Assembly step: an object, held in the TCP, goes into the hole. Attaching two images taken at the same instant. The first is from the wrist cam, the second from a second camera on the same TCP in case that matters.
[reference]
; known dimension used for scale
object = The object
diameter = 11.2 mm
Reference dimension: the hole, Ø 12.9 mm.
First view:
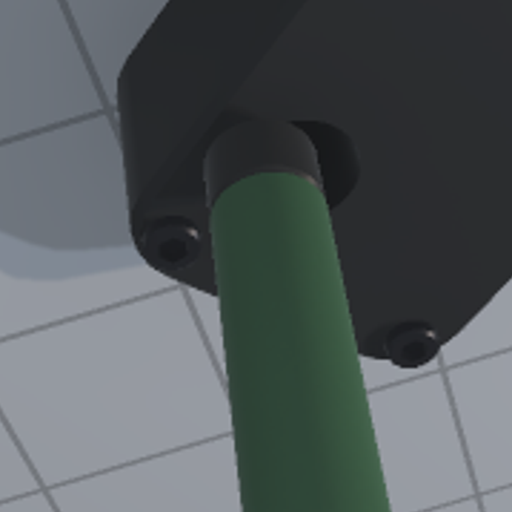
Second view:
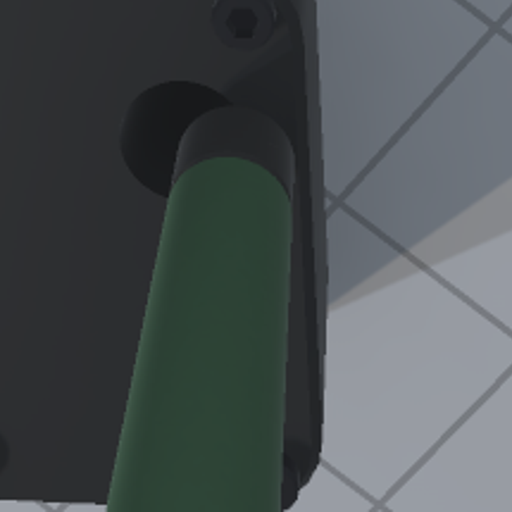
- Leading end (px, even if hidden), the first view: (259, 158)
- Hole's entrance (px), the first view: (298, 171)
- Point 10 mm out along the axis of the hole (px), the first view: (314, 235)
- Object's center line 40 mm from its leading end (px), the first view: (310, 473)
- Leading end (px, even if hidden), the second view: (236, 154)
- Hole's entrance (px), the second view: (184, 141)
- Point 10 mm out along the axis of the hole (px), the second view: (168, 207)
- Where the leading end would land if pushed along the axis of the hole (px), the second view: (238, 145)
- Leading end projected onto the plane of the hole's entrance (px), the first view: (257, 149)
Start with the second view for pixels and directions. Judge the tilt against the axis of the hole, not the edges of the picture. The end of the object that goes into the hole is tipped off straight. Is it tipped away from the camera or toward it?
away
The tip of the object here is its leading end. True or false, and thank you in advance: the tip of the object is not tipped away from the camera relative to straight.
False
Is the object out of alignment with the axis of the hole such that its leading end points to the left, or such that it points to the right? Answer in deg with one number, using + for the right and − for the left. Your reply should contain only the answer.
-1
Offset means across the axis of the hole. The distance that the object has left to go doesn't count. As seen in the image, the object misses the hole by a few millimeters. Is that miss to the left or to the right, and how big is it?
To the right, 5 mm
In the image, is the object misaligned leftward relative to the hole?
No
